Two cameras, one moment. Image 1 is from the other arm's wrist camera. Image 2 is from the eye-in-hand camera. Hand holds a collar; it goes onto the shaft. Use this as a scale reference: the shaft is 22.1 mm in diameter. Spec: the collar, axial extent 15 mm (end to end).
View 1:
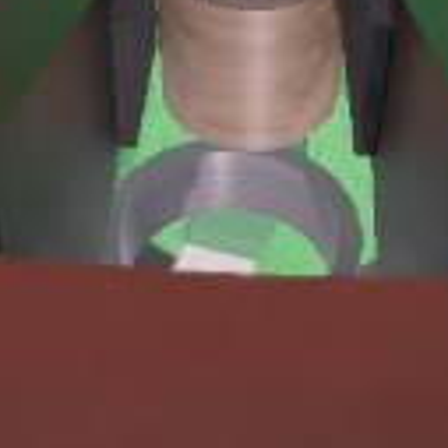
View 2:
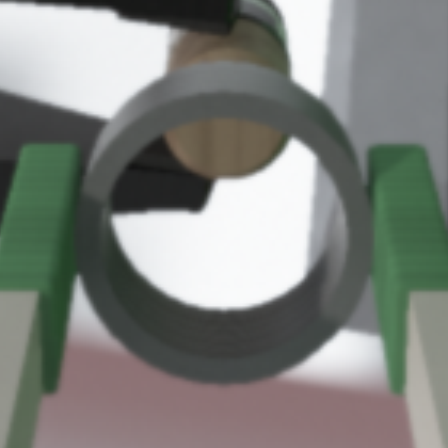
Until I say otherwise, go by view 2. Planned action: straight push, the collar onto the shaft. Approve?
Yes. It's lined up and straight, so push it straight on.
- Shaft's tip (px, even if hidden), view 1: (250, 97)
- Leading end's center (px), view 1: (229, 231)
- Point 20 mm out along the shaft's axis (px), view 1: (247, 197)
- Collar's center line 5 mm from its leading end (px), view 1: (228, 251)
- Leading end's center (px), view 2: (224, 197)
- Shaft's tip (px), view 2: (228, 119)
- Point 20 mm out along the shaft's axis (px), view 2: (229, 162)
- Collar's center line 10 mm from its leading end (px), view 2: (223, 224)
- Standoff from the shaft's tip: 27.5 mm
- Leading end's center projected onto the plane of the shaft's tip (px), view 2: (224, 133)
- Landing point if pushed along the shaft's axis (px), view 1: (230, 99)
